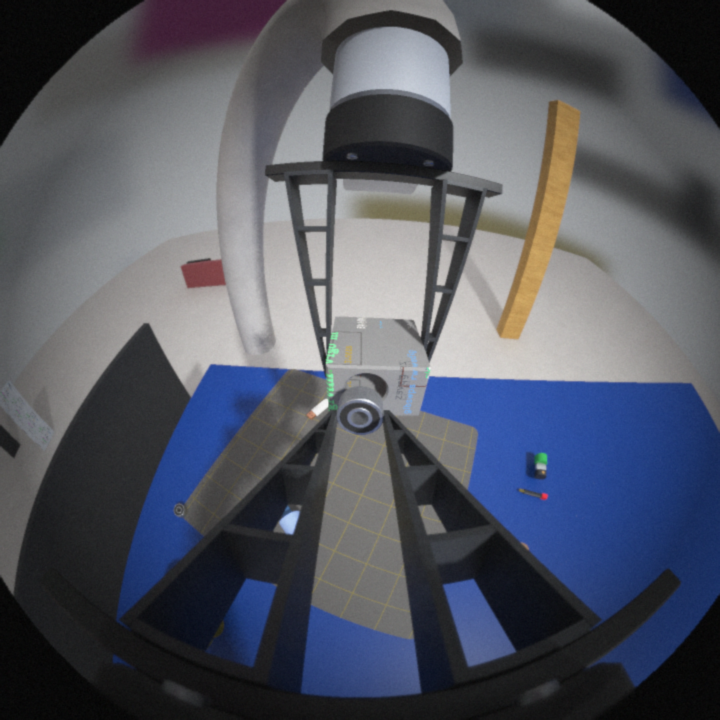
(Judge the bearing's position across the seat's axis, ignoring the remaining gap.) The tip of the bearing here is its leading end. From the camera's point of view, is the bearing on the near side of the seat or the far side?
The near side.
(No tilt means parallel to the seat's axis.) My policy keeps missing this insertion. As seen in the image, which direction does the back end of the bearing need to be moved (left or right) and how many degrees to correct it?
Right, 3 degrees
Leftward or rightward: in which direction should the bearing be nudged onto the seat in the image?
Rightward
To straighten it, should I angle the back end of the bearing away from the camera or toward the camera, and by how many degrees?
Away from the camera, 8 degrees
